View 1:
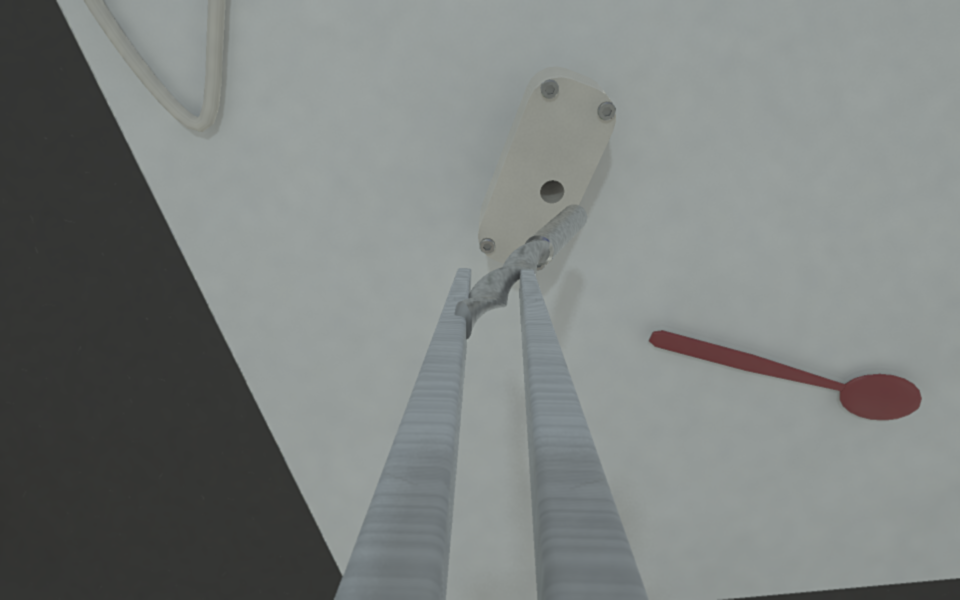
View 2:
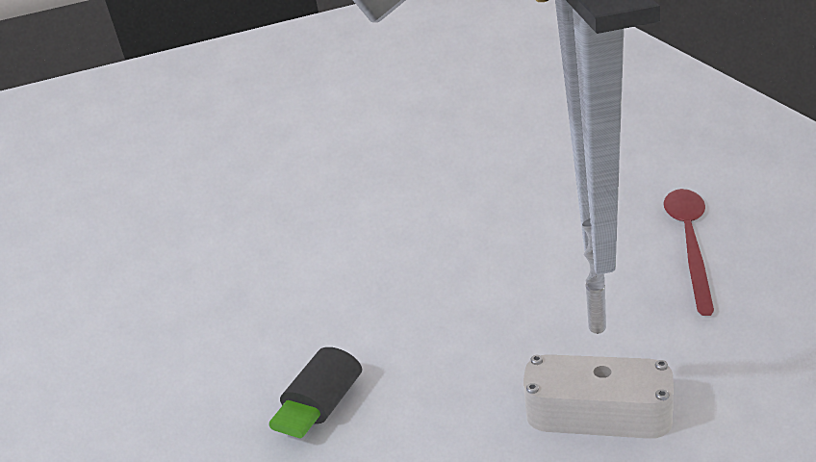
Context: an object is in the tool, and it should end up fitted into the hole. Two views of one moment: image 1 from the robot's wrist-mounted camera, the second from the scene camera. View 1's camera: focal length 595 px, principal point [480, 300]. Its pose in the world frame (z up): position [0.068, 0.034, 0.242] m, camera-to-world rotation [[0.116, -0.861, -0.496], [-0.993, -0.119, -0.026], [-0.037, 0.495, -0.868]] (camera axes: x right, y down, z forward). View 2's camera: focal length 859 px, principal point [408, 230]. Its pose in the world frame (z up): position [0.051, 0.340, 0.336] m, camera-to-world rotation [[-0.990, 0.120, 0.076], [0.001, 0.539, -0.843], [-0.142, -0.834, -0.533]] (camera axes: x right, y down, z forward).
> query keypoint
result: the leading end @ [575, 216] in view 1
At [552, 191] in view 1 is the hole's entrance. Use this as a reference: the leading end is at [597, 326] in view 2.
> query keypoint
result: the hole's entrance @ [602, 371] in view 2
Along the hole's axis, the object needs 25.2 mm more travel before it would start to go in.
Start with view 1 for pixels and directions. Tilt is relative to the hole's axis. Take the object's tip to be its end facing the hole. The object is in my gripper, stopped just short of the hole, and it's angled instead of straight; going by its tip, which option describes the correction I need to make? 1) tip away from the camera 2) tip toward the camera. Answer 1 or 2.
2

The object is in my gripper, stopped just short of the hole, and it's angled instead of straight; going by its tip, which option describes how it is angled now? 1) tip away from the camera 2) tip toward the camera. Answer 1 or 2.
1

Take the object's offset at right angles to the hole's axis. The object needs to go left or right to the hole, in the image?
Left

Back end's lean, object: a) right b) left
b

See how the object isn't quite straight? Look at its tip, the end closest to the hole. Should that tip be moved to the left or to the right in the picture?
Left

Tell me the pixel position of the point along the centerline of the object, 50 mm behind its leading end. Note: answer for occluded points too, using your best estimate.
[528, 260]

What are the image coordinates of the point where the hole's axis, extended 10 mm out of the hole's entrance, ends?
[554, 201]

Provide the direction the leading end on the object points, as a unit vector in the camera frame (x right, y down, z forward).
[0.39, -0.36, 0.85]

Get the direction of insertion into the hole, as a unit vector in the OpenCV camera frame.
[0.04, -0.49, 0.87]

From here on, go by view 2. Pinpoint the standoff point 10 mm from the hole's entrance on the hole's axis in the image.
[601, 357]

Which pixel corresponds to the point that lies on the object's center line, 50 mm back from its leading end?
[594, 274]

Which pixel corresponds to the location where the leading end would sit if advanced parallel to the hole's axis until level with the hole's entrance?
[598, 364]

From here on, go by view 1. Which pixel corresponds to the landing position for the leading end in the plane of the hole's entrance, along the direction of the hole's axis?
[568, 191]
